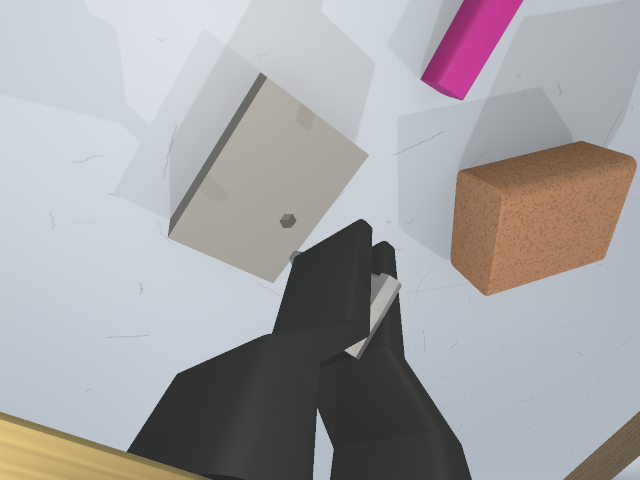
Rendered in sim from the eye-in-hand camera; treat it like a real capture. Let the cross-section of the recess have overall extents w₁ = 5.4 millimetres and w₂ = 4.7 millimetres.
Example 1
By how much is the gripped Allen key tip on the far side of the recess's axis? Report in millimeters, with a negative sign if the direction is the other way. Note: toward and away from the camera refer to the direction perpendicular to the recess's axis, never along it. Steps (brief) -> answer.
Tip at (295, 258), recess at (288, 221)
Gap along the axis ≈ 16.0 mm
Pushed straight in, it lands at (284, 230)
Its miss has a component of 7.5 px farther from the camera
Scale that way ≈ 2.84 px/mm
Offset = 7.5 / 2.84 = 2.6 mm
Answer: 2.6

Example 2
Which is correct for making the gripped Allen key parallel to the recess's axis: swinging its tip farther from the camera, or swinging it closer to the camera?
Closer

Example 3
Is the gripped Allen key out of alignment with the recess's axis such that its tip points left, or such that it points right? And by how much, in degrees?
20 degrees left

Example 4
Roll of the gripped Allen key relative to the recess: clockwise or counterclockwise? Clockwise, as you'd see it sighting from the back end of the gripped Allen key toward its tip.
Clockwise
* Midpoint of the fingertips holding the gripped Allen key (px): (342, 254)
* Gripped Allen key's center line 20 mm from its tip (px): (334, 271)
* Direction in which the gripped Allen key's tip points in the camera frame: [-0.49, -0.11, 0.86]
